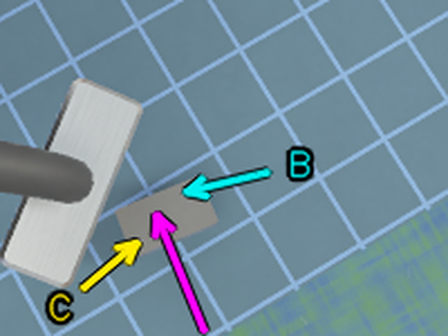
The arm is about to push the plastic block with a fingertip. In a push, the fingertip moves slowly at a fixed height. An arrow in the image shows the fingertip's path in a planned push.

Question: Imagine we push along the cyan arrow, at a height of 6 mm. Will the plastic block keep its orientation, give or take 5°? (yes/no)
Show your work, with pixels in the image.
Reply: The push goes from (267, 172) to (187, 191).
In the image, it goes mostly left.
The center of mass is at (167, 218).
The push's line passes above the center of mass.
Pushing left, above the center of mass, turns it counterclockwise.
Answer: no
